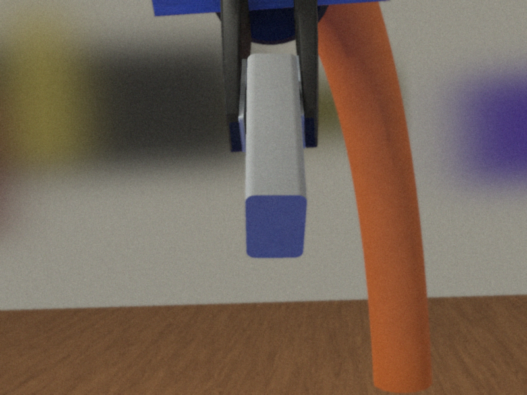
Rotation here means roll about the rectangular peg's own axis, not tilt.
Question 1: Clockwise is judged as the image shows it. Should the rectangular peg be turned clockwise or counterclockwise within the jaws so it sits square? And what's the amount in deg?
4° counterclockwise
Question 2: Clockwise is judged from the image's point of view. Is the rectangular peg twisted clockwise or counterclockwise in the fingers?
clockwise
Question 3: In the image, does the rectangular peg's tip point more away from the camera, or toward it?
toward
